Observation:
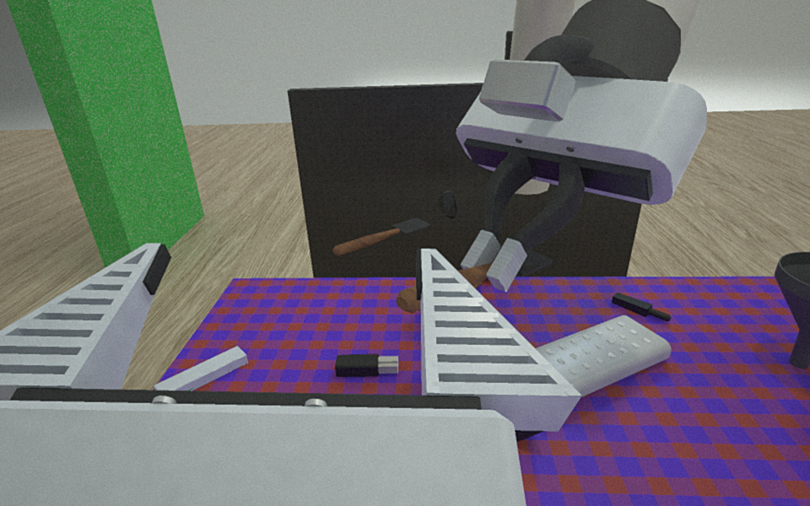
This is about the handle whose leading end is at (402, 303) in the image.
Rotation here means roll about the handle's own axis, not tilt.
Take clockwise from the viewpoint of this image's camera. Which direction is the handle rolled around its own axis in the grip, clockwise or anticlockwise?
clockwise
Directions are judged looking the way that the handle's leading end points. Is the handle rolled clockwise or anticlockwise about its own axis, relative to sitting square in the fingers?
anticlockwise
